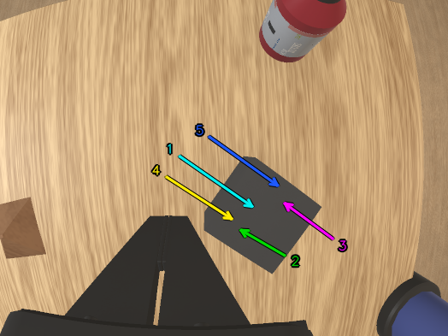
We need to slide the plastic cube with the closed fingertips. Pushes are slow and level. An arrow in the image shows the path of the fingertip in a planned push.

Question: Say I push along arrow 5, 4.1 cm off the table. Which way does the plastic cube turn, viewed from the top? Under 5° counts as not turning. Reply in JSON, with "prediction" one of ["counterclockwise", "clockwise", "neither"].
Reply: {"prediction": "clockwise"}
